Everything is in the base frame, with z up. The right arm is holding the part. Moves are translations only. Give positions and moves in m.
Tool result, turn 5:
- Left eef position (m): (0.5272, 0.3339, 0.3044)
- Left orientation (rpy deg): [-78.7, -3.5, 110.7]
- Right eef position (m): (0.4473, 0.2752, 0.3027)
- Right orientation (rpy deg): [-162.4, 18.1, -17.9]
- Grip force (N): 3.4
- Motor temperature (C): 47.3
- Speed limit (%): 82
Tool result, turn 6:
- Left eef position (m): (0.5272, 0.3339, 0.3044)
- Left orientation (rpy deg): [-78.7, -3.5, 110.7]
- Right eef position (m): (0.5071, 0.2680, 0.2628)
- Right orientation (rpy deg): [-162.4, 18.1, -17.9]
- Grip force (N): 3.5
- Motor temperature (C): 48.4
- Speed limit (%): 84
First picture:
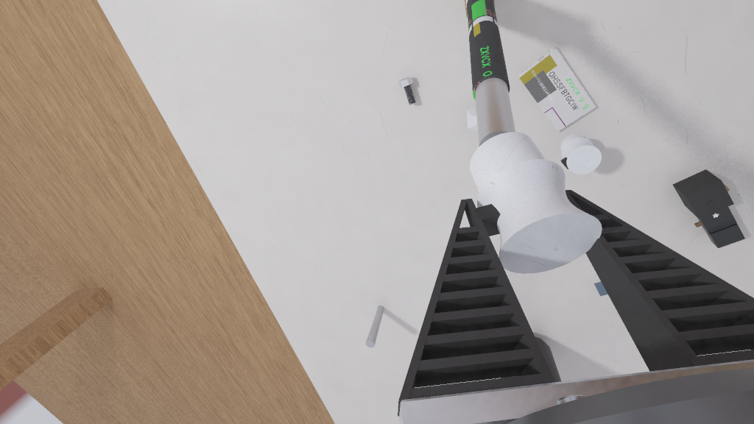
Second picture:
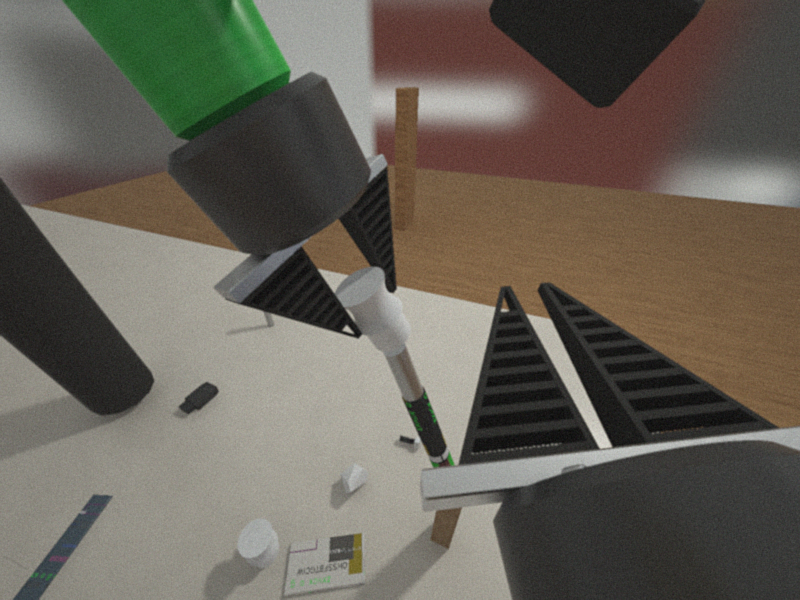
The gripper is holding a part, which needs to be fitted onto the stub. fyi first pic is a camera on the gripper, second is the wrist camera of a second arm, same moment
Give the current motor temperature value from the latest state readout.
48.4 C
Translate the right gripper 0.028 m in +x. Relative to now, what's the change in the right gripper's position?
(0.0280, 0.0000, 0.0000)
